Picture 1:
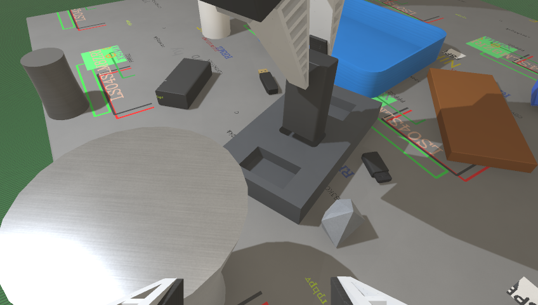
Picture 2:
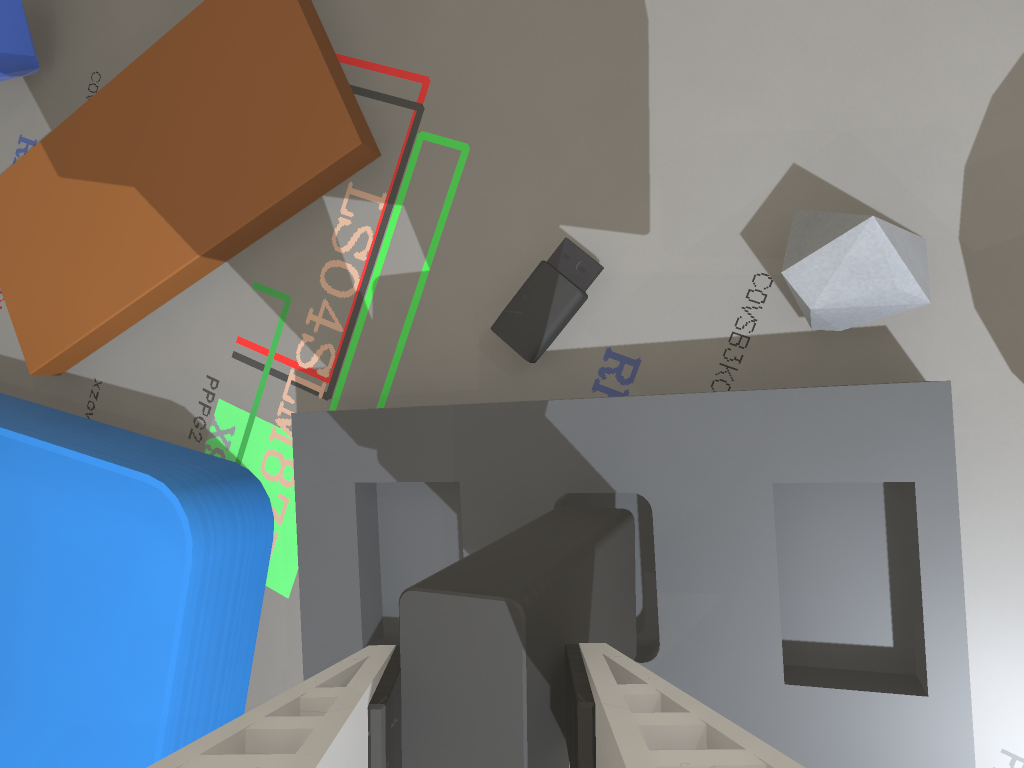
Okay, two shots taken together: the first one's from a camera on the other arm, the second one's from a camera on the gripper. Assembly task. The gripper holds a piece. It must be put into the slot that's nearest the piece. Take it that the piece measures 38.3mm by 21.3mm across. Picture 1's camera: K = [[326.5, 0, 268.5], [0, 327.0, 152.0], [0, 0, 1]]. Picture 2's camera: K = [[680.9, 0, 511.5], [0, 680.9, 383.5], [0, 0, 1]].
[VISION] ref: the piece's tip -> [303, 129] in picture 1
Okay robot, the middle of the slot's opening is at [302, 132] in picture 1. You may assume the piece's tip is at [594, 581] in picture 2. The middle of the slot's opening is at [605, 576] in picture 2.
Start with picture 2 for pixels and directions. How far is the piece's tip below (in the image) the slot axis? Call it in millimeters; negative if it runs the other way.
1.0
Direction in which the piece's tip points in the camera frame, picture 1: [-0.04, 0.73, 0.68]
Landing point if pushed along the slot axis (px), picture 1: [303, 130]

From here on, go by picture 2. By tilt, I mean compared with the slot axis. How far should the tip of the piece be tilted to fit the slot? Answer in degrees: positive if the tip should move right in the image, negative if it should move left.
-2°

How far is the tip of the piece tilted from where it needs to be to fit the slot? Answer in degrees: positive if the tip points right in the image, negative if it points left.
+2°

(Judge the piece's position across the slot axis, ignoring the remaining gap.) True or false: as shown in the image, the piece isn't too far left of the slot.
False

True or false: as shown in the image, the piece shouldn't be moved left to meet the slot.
True
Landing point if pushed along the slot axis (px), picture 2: [596, 579]

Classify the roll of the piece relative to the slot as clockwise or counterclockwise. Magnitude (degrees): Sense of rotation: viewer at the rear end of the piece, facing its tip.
Clockwise, 2 degrees
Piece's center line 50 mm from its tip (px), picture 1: [309, 84]
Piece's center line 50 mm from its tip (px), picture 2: [523, 654]
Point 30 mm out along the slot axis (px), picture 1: [305, 107]
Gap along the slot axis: 2.0 mm
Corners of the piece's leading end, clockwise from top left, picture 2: [555, 506], [633, 510], [635, 660], [557, 649]
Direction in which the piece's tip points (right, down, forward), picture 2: [0.38, 0.00, 0.93]

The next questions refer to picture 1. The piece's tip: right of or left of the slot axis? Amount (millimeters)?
Right, 0.3 mm

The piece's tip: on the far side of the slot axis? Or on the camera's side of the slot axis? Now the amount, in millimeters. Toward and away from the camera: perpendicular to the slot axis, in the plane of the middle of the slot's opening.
Far side, 2.6 mm

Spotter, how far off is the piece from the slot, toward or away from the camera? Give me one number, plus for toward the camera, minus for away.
-2.6 mm
